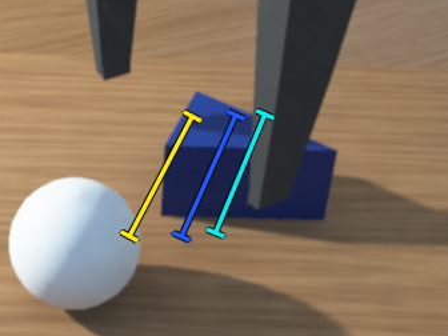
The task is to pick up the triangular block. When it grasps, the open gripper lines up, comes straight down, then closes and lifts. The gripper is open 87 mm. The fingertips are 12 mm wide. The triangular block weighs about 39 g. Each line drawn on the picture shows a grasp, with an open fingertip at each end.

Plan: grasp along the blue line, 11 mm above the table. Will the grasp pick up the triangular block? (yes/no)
yes
